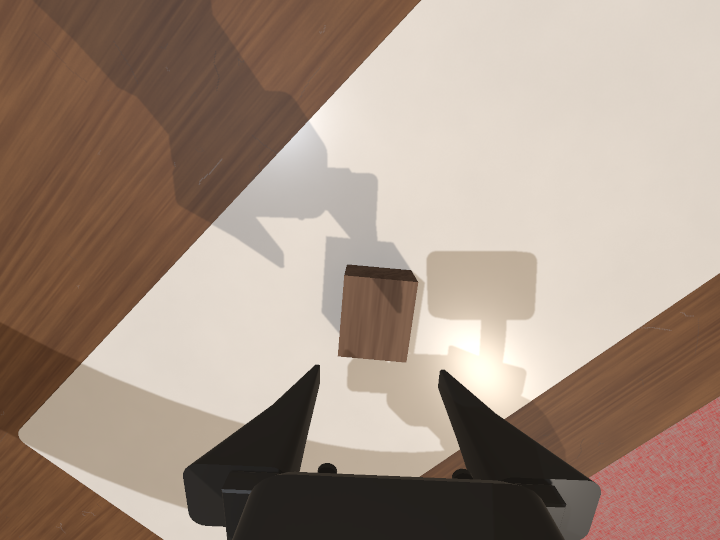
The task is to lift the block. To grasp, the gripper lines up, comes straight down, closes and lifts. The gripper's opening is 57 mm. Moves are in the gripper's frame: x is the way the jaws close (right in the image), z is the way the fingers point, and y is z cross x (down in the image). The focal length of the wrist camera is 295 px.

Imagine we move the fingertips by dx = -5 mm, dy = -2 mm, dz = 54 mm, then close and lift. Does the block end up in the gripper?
Yes.
